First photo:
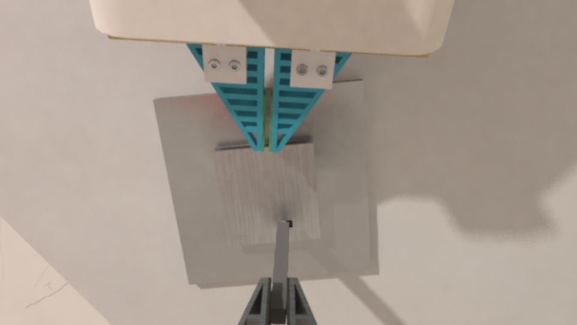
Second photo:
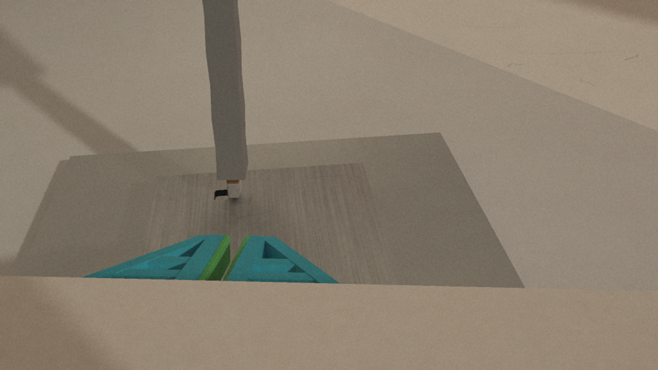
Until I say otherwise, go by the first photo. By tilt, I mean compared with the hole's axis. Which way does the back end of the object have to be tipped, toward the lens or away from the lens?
Toward the lens

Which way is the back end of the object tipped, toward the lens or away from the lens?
Away from the lens

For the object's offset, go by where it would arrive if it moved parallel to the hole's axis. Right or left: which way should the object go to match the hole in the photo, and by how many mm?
Right, 3.2 mm

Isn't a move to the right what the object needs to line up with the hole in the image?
Yes

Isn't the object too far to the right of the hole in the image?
No

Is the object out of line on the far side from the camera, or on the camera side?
On the camera side, 0.7 mm.

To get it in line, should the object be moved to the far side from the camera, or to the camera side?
To the far side from the camera, 0.7 mm.
